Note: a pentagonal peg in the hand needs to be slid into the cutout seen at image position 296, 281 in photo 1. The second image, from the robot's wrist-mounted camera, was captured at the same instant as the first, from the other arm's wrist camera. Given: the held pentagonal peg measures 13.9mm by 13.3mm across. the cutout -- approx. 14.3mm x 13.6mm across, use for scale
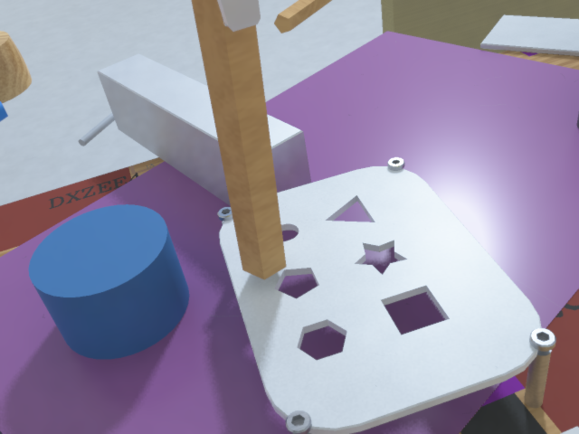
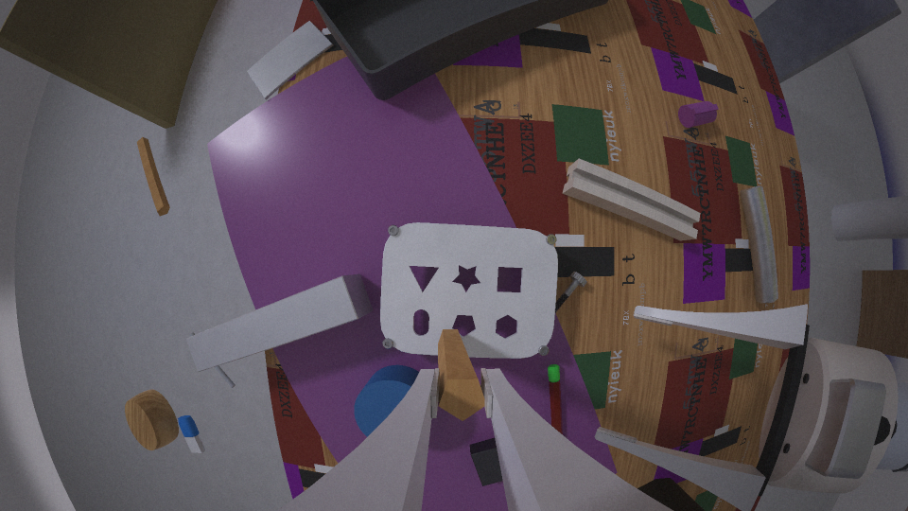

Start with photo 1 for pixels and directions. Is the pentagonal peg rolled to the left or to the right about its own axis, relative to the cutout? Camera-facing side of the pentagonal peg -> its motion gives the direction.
Right
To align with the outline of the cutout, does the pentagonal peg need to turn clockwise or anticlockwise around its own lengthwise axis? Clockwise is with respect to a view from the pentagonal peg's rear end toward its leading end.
Clockwise
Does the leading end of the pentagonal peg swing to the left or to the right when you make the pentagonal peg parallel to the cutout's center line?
Right
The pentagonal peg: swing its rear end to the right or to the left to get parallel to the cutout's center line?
Left
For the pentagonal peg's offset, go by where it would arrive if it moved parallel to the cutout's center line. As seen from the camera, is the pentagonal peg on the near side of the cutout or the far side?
far
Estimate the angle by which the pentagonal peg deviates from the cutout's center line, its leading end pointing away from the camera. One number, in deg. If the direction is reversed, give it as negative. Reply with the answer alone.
+2
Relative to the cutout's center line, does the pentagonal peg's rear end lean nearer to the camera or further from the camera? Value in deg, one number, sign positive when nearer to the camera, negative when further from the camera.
+2
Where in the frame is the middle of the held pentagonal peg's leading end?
[264, 263]
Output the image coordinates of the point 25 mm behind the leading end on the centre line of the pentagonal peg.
[255, 202]
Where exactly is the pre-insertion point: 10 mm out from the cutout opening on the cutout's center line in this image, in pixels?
[292, 258]
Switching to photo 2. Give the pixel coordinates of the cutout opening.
[464, 325]
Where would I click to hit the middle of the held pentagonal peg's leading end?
[450, 339]
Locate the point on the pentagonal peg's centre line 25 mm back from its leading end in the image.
[451, 348]
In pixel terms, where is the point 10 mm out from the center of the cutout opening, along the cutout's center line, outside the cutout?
[464, 328]
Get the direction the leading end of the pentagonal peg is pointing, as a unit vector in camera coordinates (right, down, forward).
[-0.05, 0.08, 1.00]
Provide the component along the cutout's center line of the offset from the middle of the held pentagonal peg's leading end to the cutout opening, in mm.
4.4
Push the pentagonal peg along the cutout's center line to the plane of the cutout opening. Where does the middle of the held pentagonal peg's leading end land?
[450, 337]
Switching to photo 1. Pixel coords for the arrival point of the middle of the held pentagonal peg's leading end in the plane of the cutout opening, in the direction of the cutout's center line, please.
[267, 273]
